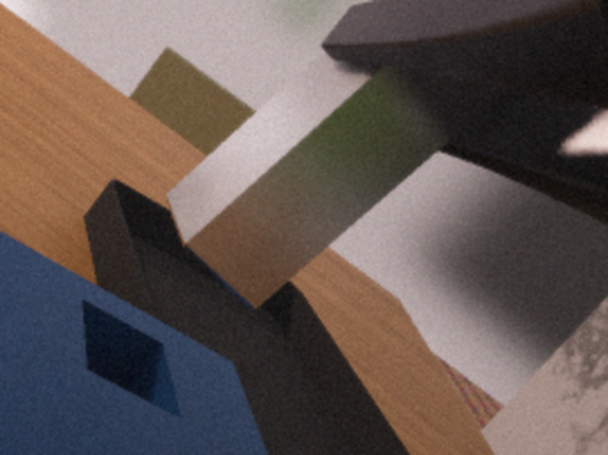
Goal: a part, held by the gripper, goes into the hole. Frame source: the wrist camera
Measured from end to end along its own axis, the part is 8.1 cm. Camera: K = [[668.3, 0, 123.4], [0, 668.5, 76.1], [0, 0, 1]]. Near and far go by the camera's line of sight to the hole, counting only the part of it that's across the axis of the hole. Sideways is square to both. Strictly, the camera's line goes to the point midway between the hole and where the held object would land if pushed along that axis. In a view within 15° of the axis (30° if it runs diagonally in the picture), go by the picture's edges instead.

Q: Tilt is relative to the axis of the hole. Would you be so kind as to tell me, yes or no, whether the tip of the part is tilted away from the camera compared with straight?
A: No
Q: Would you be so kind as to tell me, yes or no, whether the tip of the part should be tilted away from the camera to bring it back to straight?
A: Yes
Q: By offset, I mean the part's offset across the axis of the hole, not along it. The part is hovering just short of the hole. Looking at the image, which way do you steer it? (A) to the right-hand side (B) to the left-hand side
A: A
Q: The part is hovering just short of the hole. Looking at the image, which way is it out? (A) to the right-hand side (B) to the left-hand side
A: B
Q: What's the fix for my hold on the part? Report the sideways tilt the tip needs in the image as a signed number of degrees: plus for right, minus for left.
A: 9°
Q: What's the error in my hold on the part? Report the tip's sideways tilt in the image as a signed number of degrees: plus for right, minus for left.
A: -9°
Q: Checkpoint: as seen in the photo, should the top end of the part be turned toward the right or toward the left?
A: left
